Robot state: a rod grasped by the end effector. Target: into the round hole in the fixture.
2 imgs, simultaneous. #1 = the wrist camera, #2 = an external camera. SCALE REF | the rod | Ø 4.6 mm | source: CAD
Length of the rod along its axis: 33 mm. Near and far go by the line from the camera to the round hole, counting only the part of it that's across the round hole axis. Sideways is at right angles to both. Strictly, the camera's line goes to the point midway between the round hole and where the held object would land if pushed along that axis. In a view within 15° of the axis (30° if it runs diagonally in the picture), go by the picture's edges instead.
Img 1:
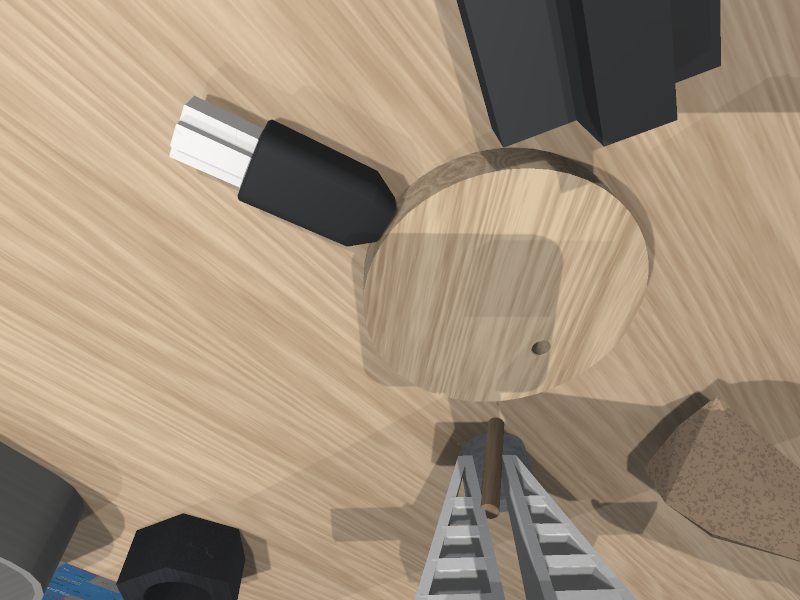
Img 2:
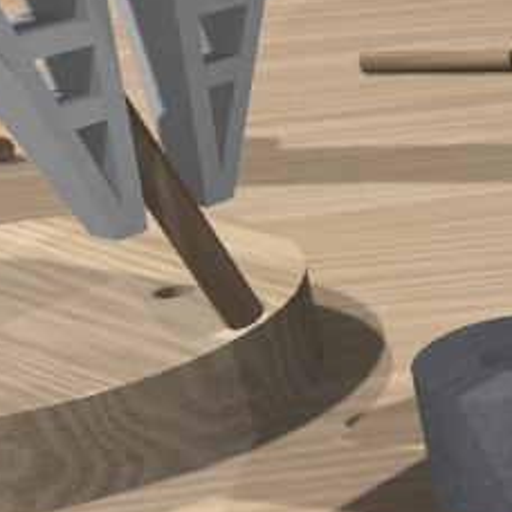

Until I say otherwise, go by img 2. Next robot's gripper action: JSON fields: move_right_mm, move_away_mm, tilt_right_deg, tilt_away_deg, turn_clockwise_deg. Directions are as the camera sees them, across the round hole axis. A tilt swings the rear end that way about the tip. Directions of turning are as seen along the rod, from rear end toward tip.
{"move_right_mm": -7.1, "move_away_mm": 25.4, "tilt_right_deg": 18, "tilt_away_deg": 1, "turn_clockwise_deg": 0}
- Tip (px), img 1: (496, 423)
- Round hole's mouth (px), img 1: (541, 348)
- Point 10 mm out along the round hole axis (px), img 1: (552, 375)
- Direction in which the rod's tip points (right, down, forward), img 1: [0.21, -0.42, 0.88]
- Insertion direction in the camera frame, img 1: [-0.05, -0.59, 0.81]
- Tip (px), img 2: (246, 319)
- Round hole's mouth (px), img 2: (174, 290)
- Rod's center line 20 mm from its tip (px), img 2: (148, 170)
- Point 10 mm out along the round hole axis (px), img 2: (155, 215)
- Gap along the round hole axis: 0.004 m
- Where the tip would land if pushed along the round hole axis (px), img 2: (254, 351)
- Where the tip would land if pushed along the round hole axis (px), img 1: (493, 412)
